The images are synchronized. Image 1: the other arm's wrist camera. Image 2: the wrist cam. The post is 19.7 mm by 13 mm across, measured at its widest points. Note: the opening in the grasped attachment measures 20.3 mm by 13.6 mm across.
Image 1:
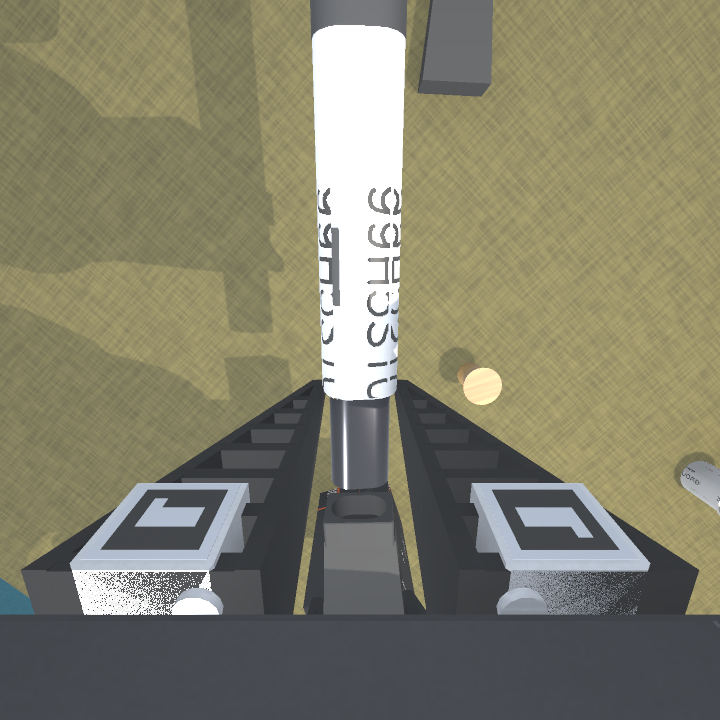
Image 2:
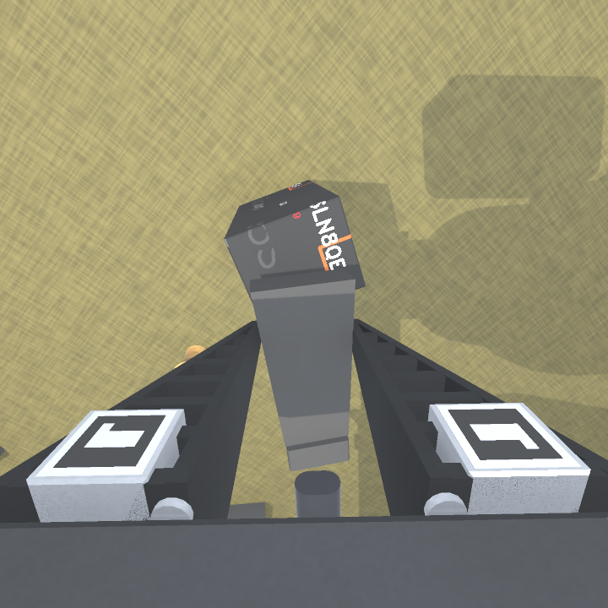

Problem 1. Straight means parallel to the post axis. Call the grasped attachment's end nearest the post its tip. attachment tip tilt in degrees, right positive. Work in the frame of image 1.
-3

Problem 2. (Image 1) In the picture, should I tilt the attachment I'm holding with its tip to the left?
No

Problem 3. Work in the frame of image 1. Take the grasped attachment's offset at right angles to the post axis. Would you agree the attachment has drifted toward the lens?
No

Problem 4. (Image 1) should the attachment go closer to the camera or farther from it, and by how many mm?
closer to the camera, 2.9 mm

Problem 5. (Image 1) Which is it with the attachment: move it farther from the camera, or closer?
Move it closer to the camera, 2.9 mm.
